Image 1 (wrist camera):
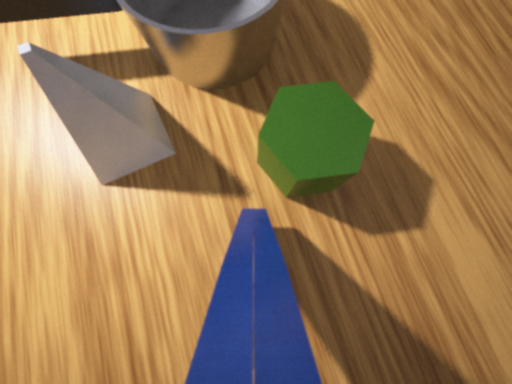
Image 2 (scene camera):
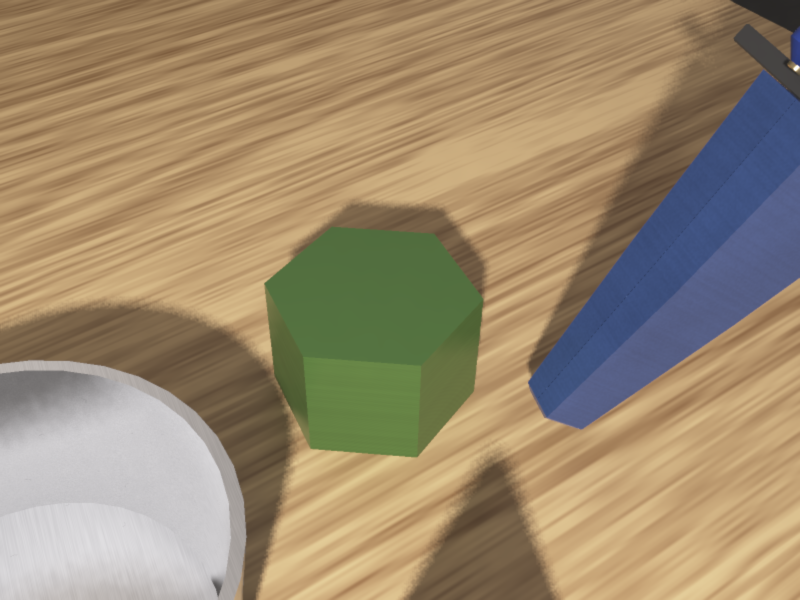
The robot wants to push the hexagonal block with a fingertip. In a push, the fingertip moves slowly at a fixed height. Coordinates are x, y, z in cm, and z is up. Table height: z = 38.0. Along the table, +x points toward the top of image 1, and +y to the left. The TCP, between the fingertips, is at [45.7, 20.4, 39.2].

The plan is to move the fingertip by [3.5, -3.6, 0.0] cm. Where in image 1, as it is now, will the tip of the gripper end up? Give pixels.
[305, 168]

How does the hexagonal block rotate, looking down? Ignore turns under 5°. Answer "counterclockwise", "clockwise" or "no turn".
counterclockwise
